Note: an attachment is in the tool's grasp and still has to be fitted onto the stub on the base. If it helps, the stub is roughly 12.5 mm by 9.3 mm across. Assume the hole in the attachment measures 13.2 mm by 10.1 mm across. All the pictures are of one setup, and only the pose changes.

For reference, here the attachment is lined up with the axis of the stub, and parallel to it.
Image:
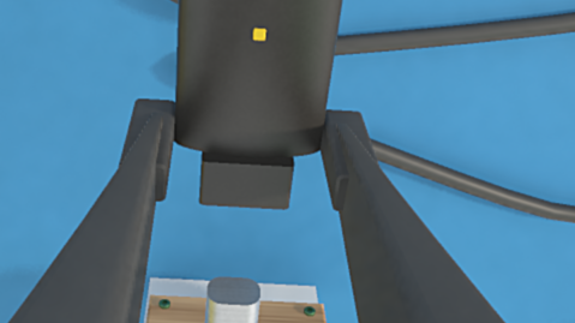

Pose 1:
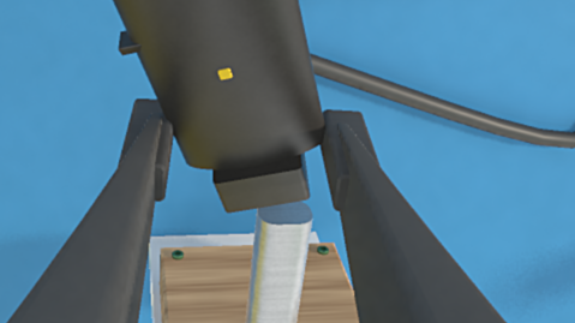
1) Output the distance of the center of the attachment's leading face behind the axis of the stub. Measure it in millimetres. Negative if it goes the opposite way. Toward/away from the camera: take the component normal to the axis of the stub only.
-2.9
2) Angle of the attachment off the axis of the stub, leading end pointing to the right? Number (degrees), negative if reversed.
15
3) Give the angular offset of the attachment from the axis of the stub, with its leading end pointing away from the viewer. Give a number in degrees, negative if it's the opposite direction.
20
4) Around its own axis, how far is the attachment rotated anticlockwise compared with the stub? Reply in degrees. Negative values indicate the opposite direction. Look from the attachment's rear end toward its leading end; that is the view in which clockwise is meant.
-8
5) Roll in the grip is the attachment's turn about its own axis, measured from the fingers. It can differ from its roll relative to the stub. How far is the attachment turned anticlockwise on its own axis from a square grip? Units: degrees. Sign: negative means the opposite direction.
3
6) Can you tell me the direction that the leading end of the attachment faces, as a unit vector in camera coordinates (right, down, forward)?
[0.24, 0.66, 0.71]

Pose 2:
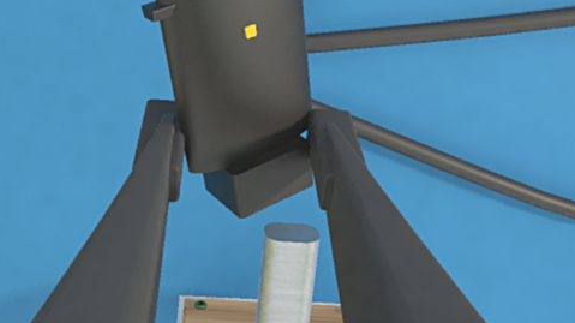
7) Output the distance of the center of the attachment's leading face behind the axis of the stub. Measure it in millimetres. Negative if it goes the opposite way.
-6.8
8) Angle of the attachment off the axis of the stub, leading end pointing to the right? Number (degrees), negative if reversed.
10
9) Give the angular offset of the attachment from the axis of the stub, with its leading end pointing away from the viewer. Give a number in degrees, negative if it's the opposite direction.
11
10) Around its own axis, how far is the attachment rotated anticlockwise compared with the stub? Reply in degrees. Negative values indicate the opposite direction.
30
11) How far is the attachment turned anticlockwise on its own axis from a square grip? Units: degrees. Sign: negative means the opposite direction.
31
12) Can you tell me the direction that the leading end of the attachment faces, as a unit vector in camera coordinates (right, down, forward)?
[0.14, 0.87, 0.48]

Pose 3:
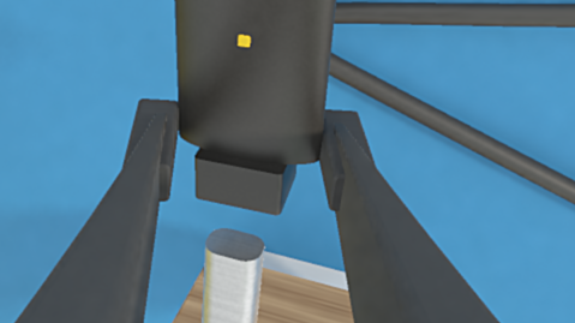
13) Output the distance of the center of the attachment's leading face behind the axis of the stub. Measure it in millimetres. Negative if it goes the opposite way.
5.5
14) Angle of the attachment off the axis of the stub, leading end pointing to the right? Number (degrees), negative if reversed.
2
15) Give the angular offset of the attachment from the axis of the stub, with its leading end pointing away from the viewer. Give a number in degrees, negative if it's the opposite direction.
3
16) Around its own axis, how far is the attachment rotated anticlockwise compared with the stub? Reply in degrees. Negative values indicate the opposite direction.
1
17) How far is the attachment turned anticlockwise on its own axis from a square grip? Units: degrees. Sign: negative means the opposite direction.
-17
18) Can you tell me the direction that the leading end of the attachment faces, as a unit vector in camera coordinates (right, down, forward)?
[-0.01, 0.83, 0.55]

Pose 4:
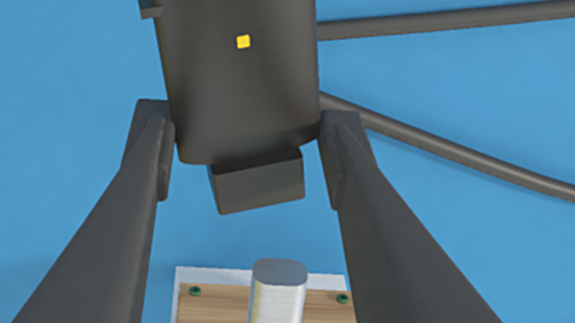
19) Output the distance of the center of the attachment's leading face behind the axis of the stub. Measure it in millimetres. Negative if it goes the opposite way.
1.2
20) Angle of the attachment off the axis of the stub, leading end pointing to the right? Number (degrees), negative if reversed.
9
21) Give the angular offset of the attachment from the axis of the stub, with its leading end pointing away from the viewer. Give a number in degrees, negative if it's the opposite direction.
5
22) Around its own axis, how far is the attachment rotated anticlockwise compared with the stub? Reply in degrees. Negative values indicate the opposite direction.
11
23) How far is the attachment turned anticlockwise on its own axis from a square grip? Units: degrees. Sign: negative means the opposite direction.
11
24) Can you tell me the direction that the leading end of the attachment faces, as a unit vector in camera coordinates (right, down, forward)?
[0.11, 0.83, 0.55]

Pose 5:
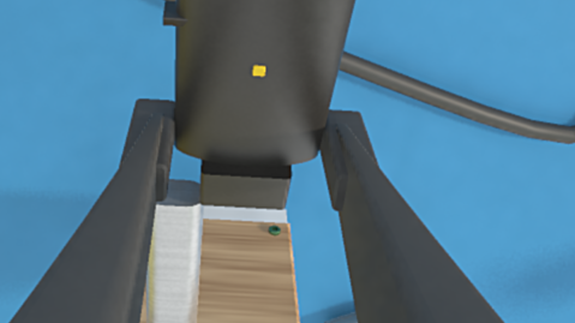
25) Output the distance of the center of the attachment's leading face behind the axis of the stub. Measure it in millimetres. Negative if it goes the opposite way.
2.3
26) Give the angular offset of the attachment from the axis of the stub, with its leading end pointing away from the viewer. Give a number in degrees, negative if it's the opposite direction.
14
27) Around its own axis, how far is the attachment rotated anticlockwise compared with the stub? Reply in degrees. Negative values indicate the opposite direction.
0
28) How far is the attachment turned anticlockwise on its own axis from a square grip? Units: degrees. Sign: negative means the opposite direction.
0
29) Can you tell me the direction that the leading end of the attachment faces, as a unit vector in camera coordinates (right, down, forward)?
[-0.06, 0.68, 0.73]

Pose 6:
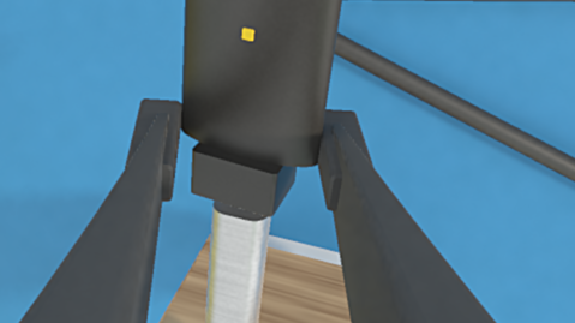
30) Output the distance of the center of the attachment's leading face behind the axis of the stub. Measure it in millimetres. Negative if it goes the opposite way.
0.0
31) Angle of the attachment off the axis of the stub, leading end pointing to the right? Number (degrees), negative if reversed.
0
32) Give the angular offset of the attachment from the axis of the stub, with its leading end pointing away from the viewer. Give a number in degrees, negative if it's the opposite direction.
1
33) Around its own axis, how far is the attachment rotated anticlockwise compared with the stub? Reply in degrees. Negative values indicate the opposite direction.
-5
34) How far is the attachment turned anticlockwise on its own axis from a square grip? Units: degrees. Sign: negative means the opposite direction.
-23
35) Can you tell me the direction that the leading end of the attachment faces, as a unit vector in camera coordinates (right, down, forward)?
[-0.06, 0.86, 0.51]
